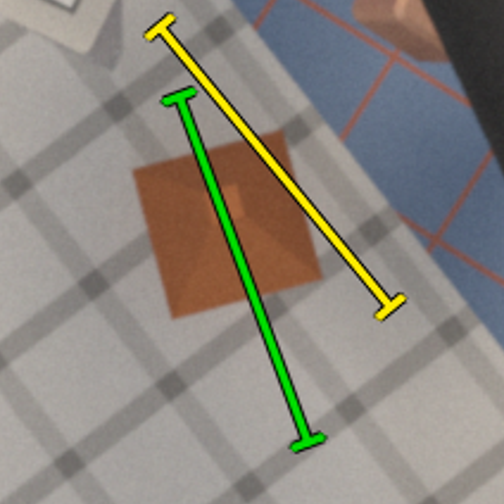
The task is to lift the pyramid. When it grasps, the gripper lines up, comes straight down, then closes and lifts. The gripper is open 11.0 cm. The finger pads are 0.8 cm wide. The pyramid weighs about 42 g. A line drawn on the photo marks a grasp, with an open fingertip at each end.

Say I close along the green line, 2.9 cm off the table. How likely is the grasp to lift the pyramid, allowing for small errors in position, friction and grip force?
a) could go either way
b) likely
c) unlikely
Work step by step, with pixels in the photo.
Open fingertips: [179, 96] and [308, 442]
Way in: clear.
The fingers overlap it by 1.8 cm from their tips.
Width at the pads: 2.4 cm
Once gripped, the pads press on it about 25° from head-on.
Weight: about 42 g
Center of mass: [226, 218], 0.1 cm horizontally from the middle of where it's gripped
The pads can hold that.
Answer: b
